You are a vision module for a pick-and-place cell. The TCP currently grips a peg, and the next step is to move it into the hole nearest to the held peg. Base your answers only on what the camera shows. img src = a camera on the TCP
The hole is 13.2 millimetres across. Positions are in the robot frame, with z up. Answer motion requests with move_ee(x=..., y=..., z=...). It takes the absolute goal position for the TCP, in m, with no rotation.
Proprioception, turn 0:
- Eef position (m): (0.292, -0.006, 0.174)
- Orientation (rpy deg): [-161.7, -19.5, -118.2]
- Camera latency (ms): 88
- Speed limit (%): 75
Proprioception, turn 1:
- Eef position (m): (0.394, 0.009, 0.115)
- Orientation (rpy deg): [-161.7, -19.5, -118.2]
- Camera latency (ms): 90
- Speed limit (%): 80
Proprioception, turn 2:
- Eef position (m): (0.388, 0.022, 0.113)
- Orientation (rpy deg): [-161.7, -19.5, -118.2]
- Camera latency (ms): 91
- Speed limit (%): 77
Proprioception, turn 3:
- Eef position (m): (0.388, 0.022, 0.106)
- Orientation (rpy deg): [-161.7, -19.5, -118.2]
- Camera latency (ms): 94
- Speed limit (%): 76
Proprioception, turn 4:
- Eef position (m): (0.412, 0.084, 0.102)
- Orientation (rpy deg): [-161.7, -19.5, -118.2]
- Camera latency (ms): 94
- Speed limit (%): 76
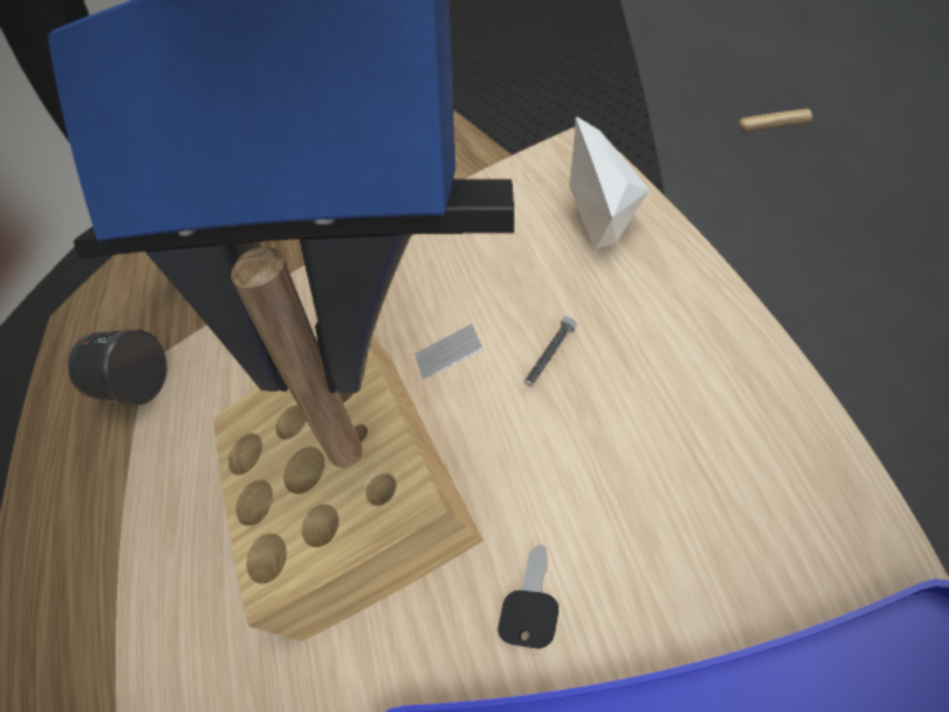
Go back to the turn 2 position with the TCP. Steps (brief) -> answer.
Now at (0.412, 0.084, 0.102)
Move by (-0.024, -0.062, 0.011)
x: 0.412 - 0.024 = 0.388
y: 0.084 - 0.062 = 0.022
z: 0.102 + 0.011 = 0.113
=> move_ee(x=0.388, y=0.022, z=0.113)

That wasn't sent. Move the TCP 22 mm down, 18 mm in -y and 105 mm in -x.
move_ee(x=0.307, y=0.066, z=0.080)

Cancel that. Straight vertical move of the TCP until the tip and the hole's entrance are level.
move_ee(x=0.412, y=0.084, z=0.078)
